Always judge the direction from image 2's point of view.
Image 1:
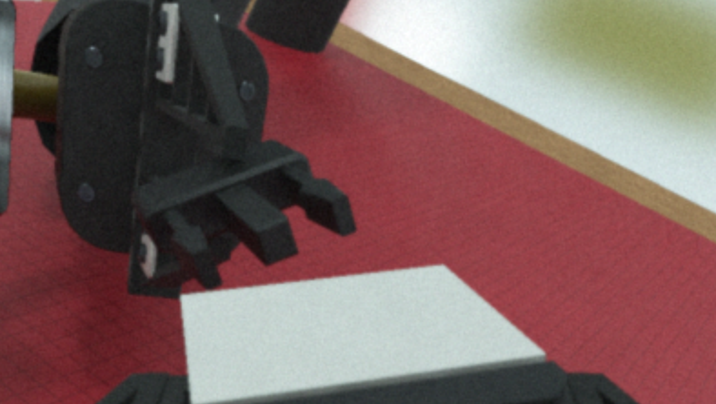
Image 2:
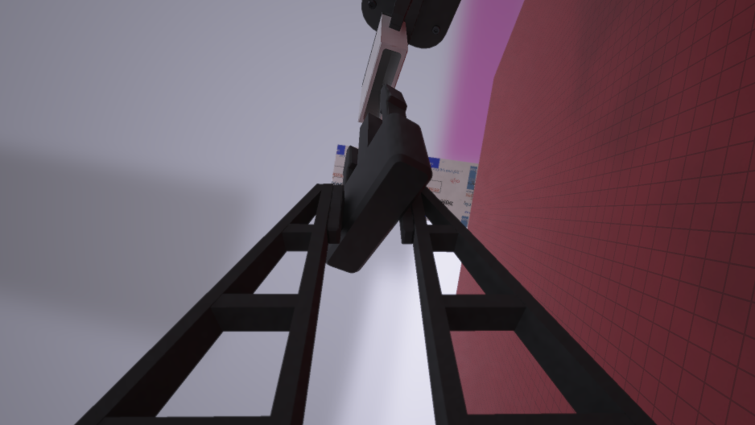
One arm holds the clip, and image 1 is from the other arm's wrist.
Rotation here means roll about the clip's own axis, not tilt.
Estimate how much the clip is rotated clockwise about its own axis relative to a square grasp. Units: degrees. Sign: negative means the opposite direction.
28
